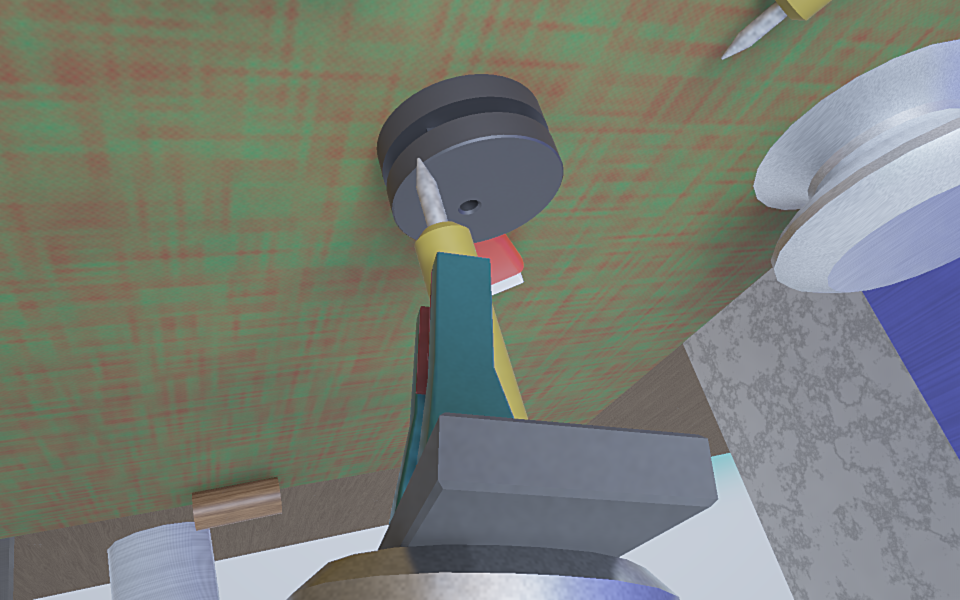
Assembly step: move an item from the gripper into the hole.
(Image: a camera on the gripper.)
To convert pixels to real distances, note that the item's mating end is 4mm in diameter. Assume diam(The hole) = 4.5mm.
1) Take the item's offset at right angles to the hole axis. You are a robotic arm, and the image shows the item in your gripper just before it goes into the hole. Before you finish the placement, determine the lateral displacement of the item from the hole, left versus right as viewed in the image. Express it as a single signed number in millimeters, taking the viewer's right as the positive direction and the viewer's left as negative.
-7.5 mm
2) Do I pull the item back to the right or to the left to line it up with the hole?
right
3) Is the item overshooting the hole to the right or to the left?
left
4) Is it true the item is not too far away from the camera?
Yes
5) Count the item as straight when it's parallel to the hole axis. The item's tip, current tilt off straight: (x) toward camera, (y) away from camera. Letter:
x
